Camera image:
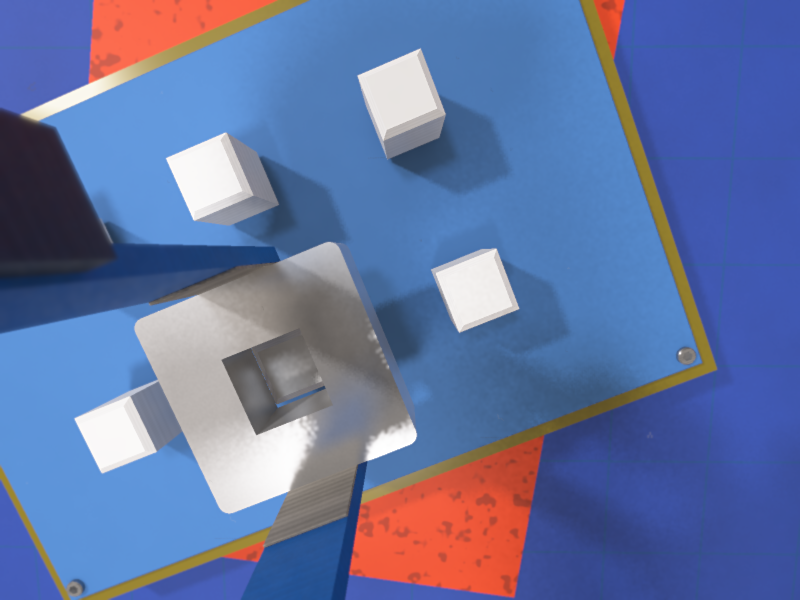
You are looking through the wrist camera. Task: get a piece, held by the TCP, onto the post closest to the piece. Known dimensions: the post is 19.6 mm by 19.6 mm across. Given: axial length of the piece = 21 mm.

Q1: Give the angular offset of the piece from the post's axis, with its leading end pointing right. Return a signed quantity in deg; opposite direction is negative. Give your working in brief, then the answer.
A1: Leading end at (296, 362)
20 mm back along its center line: (278, 380)
If it were straight, that would be at (278, 380)
The difference has a component of 0.9 px right
At about 3.84 px/mm, that's 0.9 / 3.84 = 0.2 mm
Its back end leans asin(0.2 / 20) = 1° that way, so its leading end points left
=> -1

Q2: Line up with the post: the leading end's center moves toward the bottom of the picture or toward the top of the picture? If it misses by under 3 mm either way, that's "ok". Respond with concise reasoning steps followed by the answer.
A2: Leading end at (296, 362), post at (291, 366)
Gap along the axis ≈ 1.5 mm
Pushed straight on, it lands at (297, 361)
Its miss has a component of 5.1 px toward the top of the picture
Scale that way ≈ 3.21 px/mm
Offset = 5.1 / 3.21 = 1.6 mm
=> ok

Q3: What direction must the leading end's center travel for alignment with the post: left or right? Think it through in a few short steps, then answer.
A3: Leading end at (296, 362), post at (291, 366)
Gap along the axis ≈ 1.5 mm
Pushed straight on, it lands at (297, 361)
Its miss has a component of 6.5 px right
Scale that way ≈ 3.27 px/mm
Offset = 6.5 / 3.27 = 2.0 mm
=> left

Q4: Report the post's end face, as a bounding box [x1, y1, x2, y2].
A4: [257, 333, 324, 398]

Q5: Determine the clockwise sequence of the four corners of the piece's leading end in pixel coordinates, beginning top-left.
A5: (172, 311), (345, 240), (417, 412), (249, 477)

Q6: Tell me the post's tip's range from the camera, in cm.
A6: 14.8 cm

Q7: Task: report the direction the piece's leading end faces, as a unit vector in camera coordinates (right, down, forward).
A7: [0.00, -0.12, 0.99]
